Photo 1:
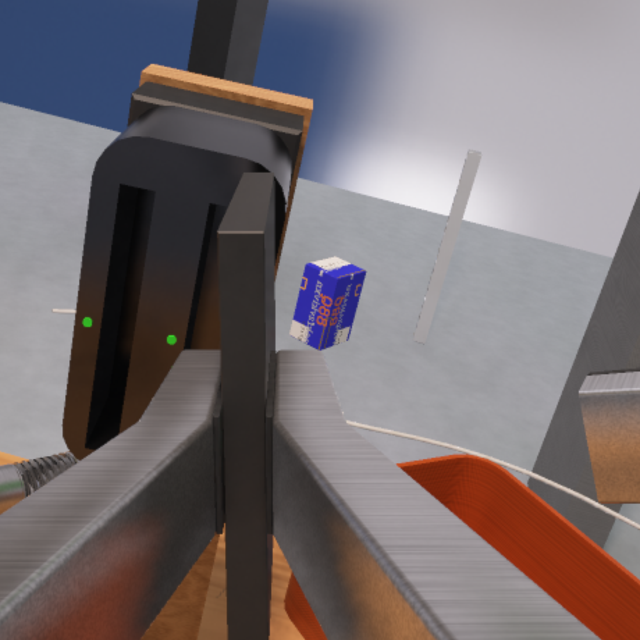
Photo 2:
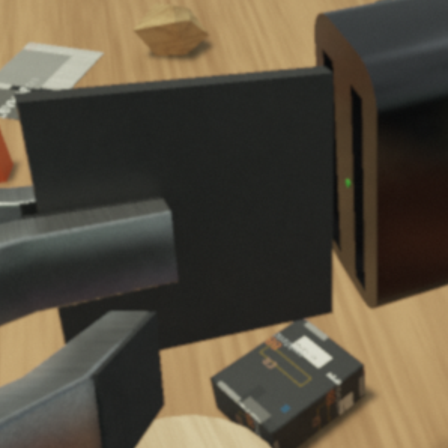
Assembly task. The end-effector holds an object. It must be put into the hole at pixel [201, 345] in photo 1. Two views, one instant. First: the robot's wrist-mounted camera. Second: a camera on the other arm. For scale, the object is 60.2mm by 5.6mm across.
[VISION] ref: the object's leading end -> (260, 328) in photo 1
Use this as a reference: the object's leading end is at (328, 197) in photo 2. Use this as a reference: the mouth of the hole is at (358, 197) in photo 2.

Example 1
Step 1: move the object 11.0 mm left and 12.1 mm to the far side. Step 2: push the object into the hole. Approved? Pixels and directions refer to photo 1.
Not yet. Tilt the object's tail end 7° to the far side, pivoting on its leading end. Roll it 12° clockwise, as seen from its tail end. Then make that move, and slide it straight in.
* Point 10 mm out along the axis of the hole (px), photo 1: (195, 365)
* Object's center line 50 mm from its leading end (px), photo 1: (249, 427)
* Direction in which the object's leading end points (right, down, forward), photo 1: [0.00, -0.30, 0.95]
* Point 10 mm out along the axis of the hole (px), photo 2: (322, 207)
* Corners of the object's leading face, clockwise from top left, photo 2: (323, 65), (333, 72), (333, 312), (324, 302)
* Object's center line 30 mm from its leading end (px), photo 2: (201, 218)
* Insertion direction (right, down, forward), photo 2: [0.90, -0.29, 0.31]
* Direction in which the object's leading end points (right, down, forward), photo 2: [0.89, -0.20, 0.41]
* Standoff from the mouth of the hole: 12.1 mm
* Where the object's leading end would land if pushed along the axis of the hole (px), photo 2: (376, 185)
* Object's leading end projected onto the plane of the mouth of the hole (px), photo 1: (264, 305)
